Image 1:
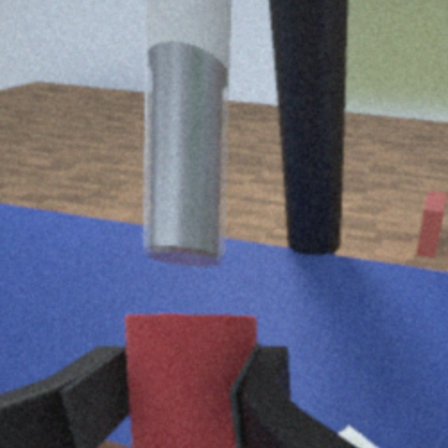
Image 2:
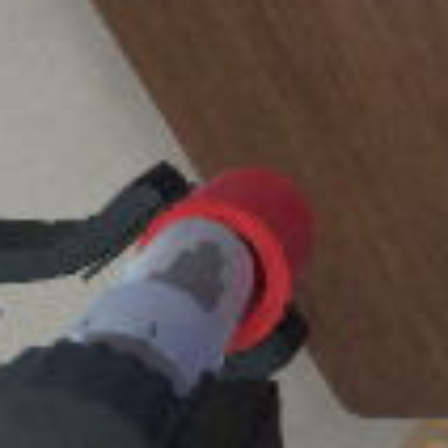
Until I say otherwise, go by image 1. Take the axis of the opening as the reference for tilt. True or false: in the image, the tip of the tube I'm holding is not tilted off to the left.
False
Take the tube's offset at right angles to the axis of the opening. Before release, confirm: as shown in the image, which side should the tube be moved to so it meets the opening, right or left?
Right
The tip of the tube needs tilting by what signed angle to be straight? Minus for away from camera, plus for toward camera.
-2°
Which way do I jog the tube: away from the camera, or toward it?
toward
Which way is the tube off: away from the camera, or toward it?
away
